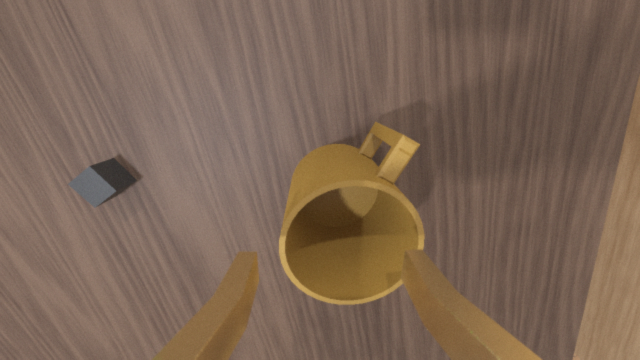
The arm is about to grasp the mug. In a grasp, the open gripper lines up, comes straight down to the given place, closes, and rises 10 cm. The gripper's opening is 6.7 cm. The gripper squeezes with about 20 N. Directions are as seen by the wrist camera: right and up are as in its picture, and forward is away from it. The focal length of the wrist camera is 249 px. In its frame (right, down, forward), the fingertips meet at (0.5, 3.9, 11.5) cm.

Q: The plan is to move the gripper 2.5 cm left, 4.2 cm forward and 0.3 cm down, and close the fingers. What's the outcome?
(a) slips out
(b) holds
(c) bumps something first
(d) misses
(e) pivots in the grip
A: b

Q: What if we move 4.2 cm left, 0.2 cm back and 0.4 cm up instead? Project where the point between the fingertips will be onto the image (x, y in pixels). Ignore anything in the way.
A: (239, 257)

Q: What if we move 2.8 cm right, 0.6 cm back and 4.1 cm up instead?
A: (396, 175)

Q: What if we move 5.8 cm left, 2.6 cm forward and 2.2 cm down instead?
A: (227, 288)

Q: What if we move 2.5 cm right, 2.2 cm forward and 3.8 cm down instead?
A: (374, 321)

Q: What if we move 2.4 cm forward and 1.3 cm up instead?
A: (329, 226)

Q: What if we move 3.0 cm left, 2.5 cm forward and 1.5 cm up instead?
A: (275, 222)

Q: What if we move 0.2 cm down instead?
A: (331, 269)

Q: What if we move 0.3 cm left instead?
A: (323, 265)
